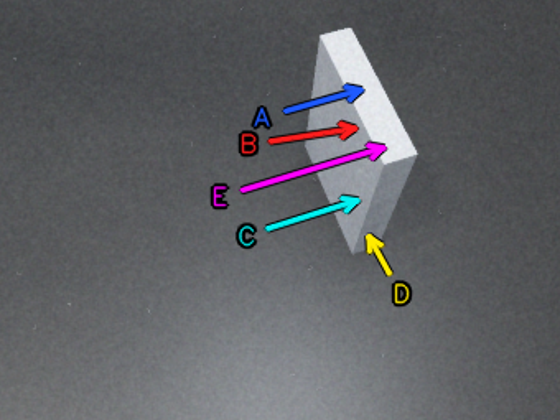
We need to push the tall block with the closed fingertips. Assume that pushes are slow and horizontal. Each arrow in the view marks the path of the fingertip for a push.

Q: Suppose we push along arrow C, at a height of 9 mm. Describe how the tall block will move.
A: It slides, and turns counterclockwise by about 25° (seen from above).
